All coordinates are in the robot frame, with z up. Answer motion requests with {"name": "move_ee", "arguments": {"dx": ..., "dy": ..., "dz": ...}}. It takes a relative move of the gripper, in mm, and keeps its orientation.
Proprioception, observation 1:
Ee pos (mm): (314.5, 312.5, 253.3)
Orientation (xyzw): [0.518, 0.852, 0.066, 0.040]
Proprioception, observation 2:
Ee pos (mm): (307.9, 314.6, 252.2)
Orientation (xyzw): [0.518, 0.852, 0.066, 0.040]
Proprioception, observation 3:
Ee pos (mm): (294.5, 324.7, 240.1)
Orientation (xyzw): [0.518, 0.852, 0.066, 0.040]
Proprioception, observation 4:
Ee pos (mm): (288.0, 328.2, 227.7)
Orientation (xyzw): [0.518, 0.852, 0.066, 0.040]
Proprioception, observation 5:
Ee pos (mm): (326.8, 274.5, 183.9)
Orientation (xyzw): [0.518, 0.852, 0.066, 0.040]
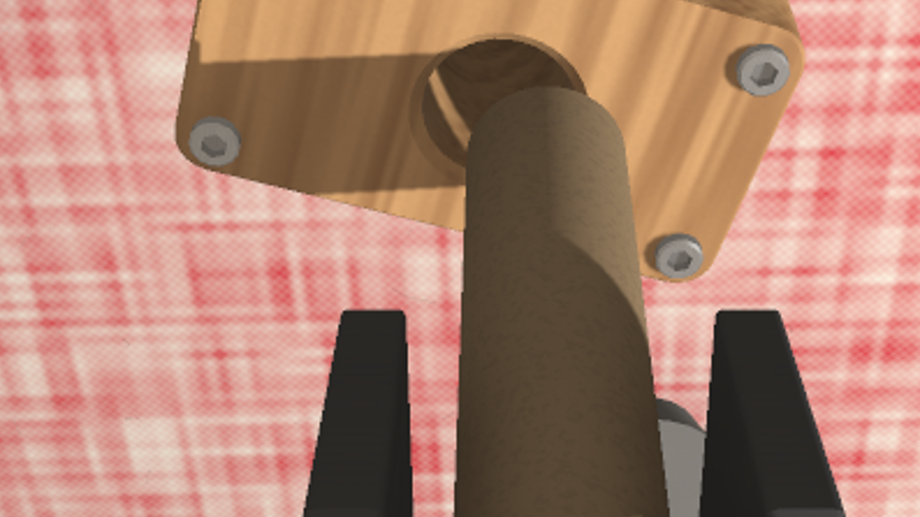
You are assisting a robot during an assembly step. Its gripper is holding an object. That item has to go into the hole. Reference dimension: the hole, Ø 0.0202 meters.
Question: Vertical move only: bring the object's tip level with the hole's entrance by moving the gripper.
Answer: {"name": "move_ee", "arguments": {"dx": 0.0, "dy": 0.0, "dz": -9.0}}
